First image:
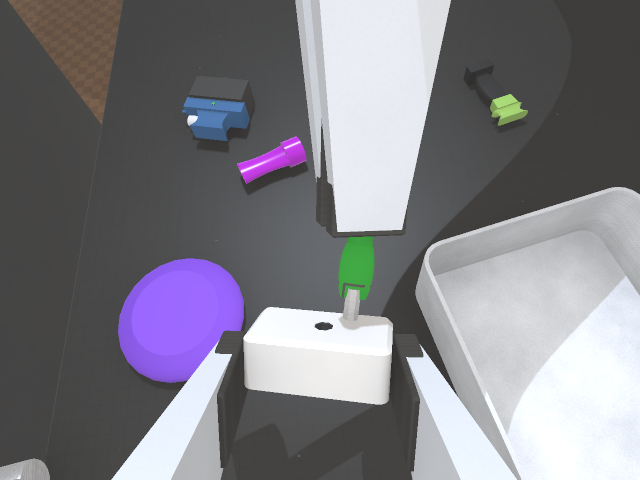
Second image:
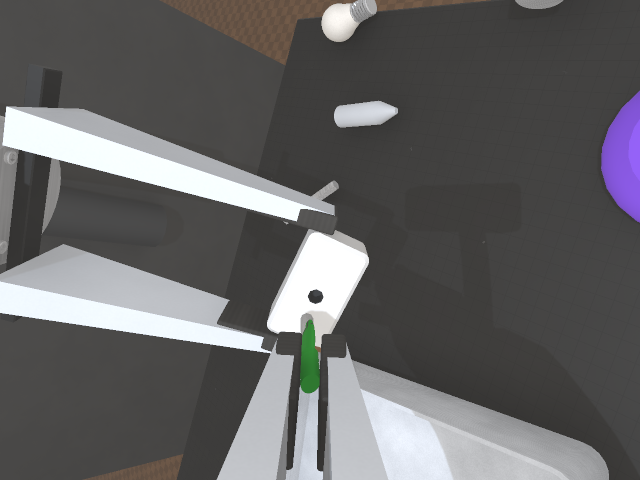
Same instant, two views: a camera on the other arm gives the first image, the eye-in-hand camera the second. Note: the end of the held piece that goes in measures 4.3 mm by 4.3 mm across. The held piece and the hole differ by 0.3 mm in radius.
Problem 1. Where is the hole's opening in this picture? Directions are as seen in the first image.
(323, 326)
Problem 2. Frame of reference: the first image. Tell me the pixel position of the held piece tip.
(350, 318)
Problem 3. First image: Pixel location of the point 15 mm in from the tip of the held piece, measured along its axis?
(356, 269)
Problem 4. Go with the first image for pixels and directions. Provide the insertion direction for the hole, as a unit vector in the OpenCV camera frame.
[-0.02, 0.97, 0.26]
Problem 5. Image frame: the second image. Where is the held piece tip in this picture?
(306, 318)
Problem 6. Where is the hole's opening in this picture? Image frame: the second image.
(315, 296)
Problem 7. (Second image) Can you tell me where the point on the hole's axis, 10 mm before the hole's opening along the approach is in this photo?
(315, 308)
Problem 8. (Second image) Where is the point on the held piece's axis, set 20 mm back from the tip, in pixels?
(308, 351)
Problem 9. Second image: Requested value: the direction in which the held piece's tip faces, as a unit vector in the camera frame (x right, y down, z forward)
[-0.06, -0.38, 0.92]
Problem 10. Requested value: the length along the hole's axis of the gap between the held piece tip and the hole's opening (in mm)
3
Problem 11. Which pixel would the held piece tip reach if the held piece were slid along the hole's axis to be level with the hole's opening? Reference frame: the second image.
(307, 314)
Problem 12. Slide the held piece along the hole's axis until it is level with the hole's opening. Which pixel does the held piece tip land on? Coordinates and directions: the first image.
(349, 328)
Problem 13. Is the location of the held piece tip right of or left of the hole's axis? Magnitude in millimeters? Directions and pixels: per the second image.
3 mm left
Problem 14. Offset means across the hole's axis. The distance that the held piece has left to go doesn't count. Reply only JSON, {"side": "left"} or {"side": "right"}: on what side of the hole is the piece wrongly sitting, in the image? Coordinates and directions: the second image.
{"side": "left"}
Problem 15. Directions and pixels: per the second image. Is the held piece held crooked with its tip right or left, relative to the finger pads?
Left
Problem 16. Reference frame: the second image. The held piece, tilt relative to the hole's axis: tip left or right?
Left
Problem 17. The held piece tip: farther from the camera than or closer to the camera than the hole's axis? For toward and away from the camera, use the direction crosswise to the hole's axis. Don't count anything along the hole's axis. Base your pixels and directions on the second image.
Farther
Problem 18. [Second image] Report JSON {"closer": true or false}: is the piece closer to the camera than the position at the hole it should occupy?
{"closer": false}
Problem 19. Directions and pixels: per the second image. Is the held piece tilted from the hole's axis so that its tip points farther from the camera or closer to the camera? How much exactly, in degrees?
6° closer
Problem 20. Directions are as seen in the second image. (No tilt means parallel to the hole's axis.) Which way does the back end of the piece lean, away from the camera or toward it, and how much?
Away from the camera, 6 degrees.
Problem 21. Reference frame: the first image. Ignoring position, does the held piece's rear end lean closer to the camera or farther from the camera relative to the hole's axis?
Farther
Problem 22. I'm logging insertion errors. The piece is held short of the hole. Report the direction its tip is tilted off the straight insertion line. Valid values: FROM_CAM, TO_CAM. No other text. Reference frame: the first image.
TO_CAM
